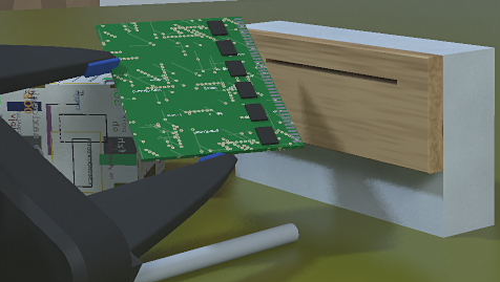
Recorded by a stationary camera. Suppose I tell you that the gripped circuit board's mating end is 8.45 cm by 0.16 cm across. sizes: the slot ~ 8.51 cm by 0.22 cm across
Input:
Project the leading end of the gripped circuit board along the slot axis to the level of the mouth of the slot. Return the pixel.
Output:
(332, 69)
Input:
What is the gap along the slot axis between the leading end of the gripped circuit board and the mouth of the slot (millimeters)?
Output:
33.0 mm
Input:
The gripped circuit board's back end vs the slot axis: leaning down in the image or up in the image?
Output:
up
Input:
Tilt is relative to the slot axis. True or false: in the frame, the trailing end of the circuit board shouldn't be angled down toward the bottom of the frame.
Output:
False
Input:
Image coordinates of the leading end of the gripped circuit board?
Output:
(270, 78)
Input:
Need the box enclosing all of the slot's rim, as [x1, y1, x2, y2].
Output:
[267, 58, 394, 84]
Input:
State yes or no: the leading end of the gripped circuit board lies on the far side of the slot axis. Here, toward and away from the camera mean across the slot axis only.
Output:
no
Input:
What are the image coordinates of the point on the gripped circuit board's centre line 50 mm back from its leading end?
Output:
(153, 86)
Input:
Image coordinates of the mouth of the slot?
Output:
(327, 70)
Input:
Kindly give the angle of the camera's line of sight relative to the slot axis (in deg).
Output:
50°
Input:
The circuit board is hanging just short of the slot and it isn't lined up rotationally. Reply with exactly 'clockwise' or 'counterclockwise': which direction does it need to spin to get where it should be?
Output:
counterclockwise
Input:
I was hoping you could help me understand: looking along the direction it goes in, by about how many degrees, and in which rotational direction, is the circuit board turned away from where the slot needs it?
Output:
30° clockwise
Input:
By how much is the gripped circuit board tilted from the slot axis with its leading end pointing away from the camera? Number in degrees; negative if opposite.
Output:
-18
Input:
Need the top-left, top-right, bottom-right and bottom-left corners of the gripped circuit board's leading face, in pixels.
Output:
(242, 18), (302, 141), (302, 144), (242, 21)
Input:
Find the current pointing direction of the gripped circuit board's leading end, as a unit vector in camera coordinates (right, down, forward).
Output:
[0.96, -0.06, 0.26]
